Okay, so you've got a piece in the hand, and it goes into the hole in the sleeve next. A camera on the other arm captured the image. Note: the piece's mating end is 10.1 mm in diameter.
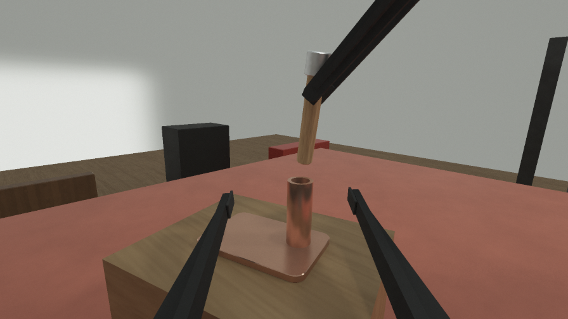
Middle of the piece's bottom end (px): (304, 161)
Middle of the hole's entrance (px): (300, 180)
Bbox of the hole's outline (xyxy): [290, 177, 309, 183]
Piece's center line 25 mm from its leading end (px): (309, 124)
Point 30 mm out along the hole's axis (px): (302, 126)
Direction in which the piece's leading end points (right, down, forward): [-0.10, 0.91, 0.40]
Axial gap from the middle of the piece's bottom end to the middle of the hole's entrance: 3.6 mm
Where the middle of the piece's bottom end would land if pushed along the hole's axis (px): (303, 167)

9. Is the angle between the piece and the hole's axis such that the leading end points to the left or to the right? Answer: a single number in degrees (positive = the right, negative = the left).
-5.3

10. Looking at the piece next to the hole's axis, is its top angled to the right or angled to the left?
Right

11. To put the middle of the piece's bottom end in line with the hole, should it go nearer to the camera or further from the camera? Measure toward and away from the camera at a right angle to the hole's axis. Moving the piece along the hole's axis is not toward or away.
Nearer

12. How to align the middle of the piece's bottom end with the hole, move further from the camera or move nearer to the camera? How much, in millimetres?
27.7 mm nearer

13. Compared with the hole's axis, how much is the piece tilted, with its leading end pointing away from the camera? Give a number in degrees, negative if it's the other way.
9.4
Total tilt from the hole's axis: 10.8 degrees
